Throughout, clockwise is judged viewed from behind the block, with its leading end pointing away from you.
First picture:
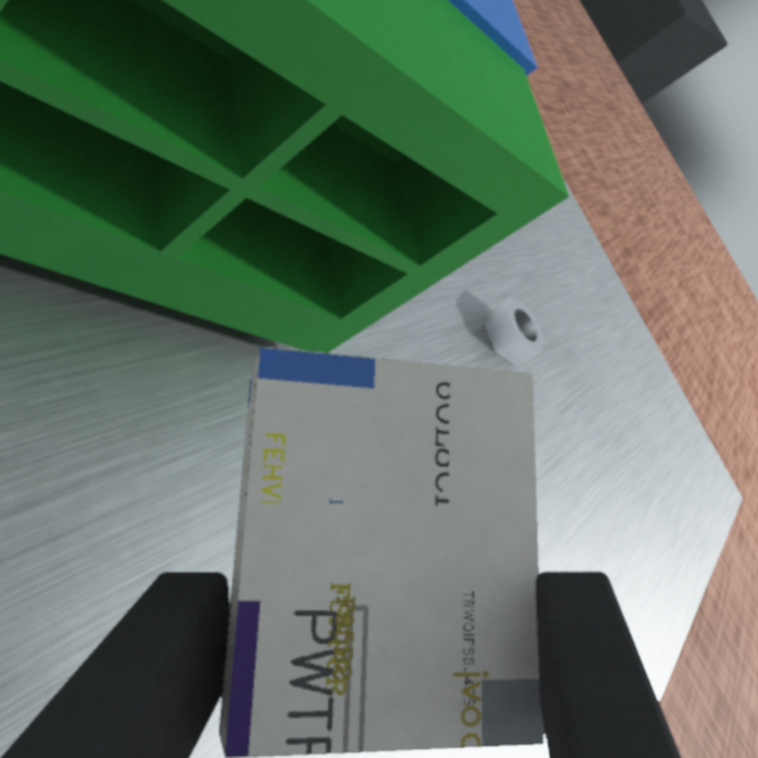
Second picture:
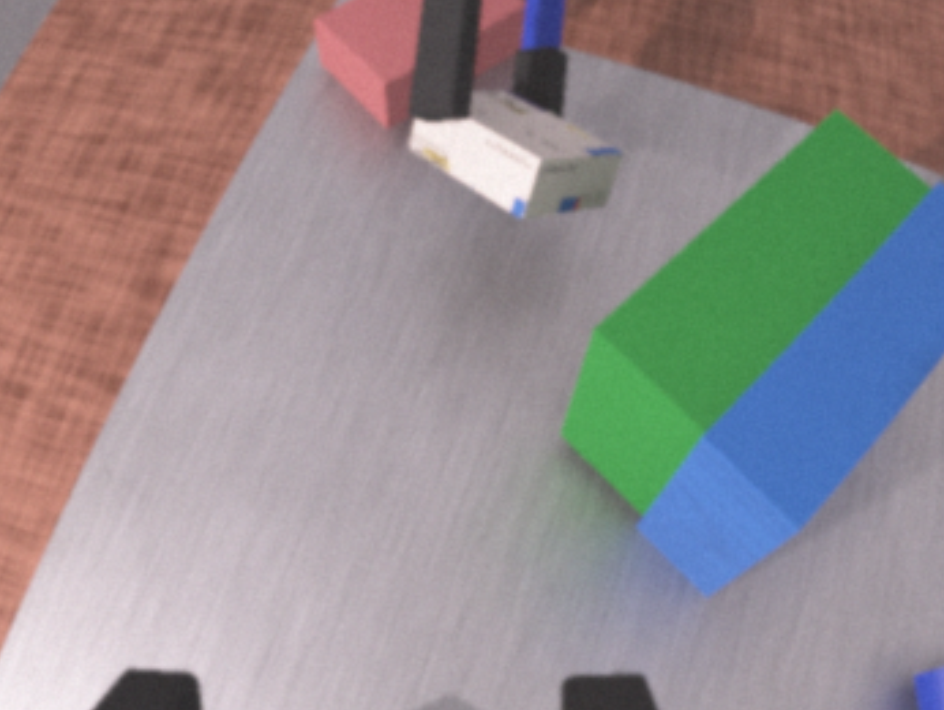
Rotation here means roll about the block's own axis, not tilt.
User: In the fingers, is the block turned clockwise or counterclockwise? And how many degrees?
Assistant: clockwise, 20°
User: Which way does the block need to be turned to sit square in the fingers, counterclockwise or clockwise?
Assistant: counterclockwise
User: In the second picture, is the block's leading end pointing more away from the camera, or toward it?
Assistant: toward
